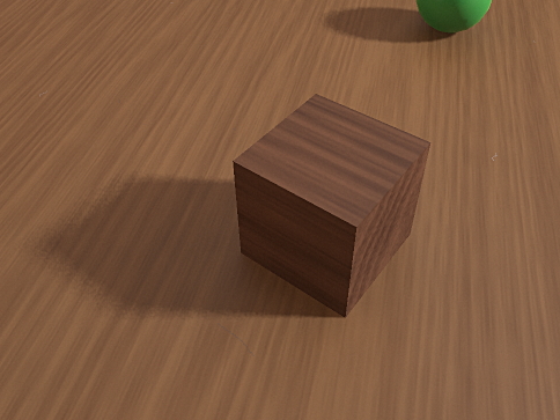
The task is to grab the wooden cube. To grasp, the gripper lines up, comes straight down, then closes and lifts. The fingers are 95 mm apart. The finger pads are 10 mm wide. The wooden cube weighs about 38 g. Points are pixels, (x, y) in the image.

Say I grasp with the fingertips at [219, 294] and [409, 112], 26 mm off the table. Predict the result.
It's held firmly, and lifts cleanly.
